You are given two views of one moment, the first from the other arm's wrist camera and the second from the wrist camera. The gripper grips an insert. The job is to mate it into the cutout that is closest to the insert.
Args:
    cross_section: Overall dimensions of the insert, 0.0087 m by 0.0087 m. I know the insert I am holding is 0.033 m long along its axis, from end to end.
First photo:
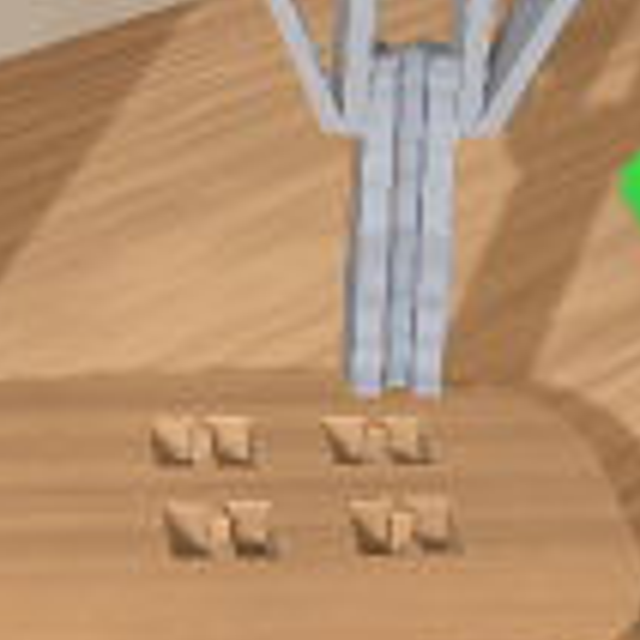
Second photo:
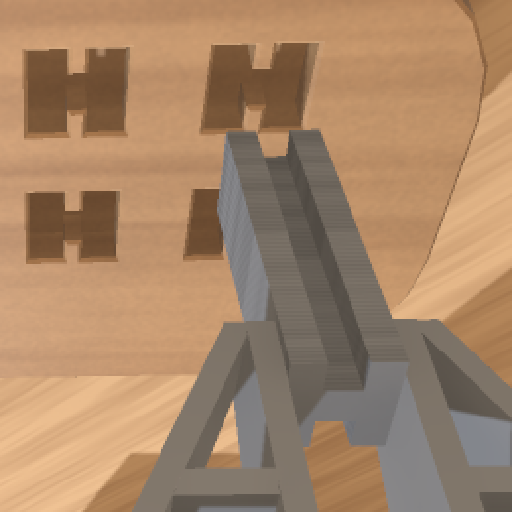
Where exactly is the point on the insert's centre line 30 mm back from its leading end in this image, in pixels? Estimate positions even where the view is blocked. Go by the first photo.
(404, 84)
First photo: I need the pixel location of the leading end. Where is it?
(389, 381)
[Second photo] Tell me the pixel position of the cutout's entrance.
(259, 89)
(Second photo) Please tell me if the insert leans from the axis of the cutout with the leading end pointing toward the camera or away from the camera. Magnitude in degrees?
away, 8°
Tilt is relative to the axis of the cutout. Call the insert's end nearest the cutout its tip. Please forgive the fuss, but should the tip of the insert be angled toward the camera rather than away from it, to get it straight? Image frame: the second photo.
Yes
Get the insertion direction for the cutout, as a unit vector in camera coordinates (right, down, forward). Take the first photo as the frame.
[-0.08, 0.86, 0.51]
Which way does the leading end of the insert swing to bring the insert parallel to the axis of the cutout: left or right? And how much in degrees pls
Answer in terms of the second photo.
right, 3°
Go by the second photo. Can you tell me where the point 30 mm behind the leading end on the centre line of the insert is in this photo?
(330, 376)
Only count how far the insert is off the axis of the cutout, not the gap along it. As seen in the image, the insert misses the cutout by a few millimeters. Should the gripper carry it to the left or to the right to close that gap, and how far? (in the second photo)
To the right, 0.9 mm
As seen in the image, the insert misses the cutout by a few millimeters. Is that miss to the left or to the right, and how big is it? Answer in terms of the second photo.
To the left, 0.9 mm
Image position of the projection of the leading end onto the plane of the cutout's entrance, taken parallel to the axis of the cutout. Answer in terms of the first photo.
(384, 454)
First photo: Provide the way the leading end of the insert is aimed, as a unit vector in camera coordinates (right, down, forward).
[-0.07, 0.92, 0.38]
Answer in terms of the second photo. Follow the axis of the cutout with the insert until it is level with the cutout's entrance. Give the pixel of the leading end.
(255, 116)
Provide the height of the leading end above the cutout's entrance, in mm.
8.3 mm
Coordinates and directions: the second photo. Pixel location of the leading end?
(266, 170)
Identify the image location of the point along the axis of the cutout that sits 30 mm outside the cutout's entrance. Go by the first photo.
(397, 166)
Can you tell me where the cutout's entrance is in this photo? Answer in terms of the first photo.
(379, 439)
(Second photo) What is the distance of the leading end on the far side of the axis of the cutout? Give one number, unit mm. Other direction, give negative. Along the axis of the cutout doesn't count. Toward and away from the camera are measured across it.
3.0
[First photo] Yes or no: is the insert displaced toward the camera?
Yes
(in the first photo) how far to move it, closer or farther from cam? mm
farther, 3.1 mm
